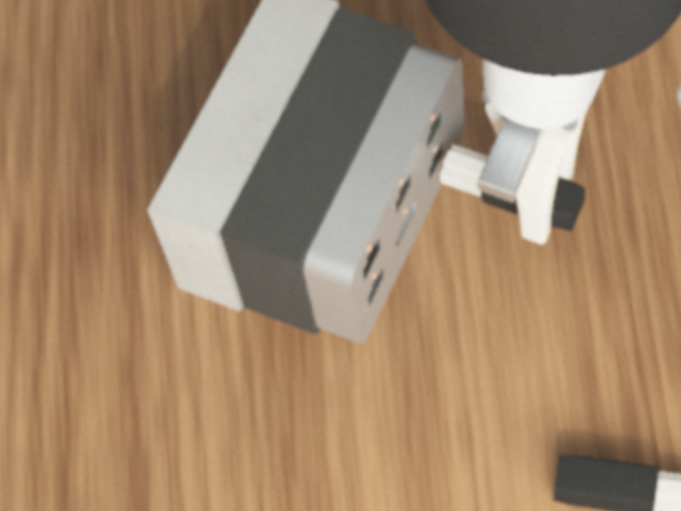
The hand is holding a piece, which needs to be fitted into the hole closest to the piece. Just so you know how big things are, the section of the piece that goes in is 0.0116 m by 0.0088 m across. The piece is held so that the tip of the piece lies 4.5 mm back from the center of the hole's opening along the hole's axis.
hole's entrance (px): (436, 161)
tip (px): (446, 163)
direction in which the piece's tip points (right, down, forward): [-0.93, -0.34, 0.17]
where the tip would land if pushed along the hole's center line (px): (434, 159)
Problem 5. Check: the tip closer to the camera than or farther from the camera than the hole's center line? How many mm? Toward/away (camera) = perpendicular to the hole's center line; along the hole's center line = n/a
Can't tell exactly from this view: probably between 11.0 mm closer and 1.0 mm farther. I'd look again from closer, or from another side.
